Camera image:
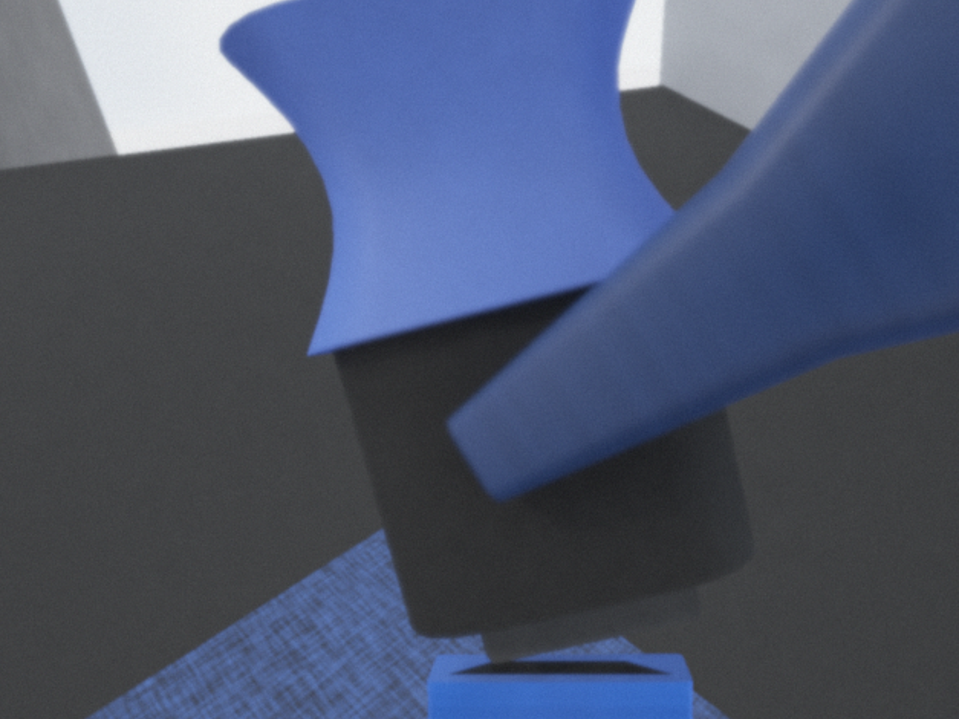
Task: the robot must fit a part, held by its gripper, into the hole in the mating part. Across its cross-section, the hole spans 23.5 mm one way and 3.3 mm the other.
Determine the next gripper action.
Swing the part's rear end 13° to the right and 3° away from the viewer, pivoting on its tip. Shift the part 3.7 mm to the left and 2.6 mm away from the viewer. Then push it straight in.
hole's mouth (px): (559, 667)
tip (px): (594, 636)
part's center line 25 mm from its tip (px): (535, 397)
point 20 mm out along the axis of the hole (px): (558, 481)
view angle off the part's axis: 66°
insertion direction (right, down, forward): [0.01, 0.99, 0.11]
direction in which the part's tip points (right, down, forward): [0.24, 0.96, 0.14]
